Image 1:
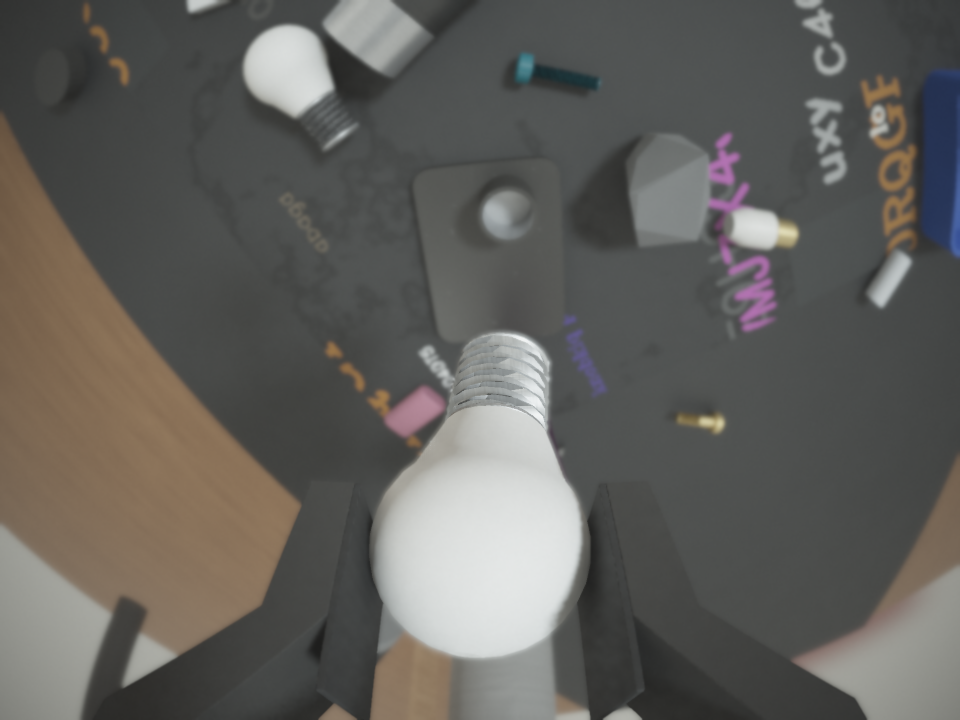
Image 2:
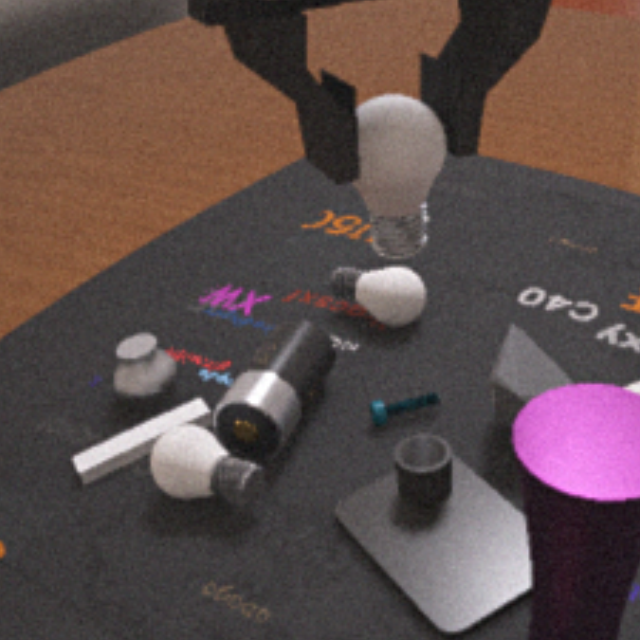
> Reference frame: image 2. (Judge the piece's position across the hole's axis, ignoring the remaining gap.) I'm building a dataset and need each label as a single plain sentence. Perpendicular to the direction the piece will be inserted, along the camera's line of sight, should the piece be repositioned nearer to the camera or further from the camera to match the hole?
It should be repositioned further from the camera.
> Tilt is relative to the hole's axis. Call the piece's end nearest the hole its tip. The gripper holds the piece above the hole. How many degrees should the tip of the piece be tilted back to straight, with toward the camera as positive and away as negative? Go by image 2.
+12°
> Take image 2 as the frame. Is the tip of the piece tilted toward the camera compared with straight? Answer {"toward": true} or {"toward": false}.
{"toward": false}
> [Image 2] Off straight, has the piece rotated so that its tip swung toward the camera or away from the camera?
Away from the camera
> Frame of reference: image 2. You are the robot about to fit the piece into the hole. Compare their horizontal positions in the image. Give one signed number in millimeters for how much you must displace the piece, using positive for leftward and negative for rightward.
-3 mm
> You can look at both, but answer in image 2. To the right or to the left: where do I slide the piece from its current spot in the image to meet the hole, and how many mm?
To the right, 3 mm
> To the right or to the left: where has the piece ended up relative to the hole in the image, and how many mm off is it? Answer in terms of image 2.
To the left, 3 mm
